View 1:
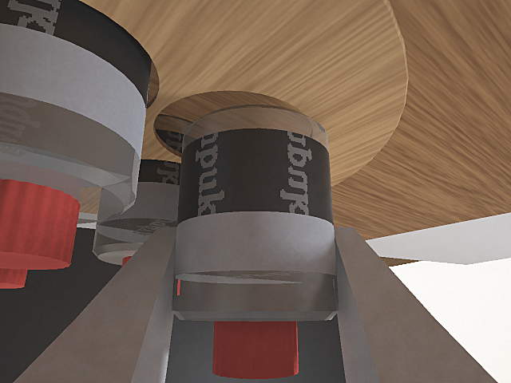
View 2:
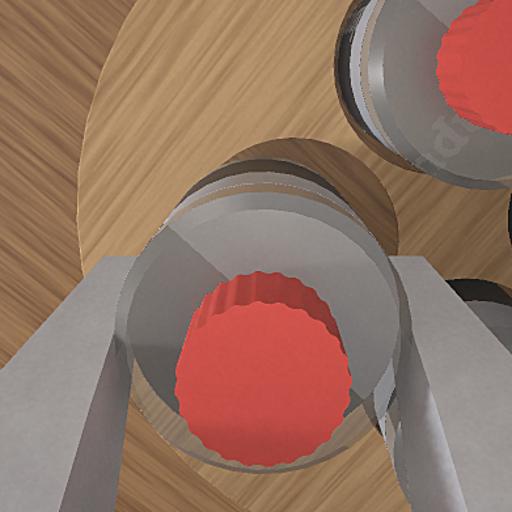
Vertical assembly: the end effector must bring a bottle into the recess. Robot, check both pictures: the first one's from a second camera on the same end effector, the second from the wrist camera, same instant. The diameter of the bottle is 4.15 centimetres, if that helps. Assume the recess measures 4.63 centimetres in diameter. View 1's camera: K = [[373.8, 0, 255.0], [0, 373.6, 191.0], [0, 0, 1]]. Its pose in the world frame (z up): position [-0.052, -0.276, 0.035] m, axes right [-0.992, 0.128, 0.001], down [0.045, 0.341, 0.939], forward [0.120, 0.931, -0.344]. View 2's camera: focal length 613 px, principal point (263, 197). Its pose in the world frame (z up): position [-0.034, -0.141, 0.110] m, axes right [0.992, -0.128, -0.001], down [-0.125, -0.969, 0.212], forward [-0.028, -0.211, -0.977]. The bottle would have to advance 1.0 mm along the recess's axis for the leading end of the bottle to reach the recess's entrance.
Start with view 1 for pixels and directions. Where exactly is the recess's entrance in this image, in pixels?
(233, 137)
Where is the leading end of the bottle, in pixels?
(255, 138)
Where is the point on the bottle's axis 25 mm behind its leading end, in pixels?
(255, 221)
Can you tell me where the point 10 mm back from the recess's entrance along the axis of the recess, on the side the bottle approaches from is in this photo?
(233, 168)
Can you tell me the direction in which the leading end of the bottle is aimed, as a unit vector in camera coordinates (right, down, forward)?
[0.00, -0.95, 0.30]
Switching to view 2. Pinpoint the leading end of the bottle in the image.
(263, 250)
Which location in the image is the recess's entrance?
(292, 243)
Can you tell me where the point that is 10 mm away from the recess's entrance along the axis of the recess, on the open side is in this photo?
(294, 257)
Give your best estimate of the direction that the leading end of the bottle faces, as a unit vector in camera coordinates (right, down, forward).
[0.00, -0.17, 0.99]
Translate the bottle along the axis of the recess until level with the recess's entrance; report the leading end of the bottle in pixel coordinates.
(263, 249)
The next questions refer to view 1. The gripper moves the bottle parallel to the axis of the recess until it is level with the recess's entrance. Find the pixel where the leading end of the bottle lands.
(255, 135)
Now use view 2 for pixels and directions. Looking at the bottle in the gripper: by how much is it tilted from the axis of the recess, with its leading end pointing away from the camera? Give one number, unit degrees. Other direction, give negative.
+2.5
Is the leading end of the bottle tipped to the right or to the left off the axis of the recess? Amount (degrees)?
Left, 0.2°
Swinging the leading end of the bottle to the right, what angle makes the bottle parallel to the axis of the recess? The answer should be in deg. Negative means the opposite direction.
+0.2
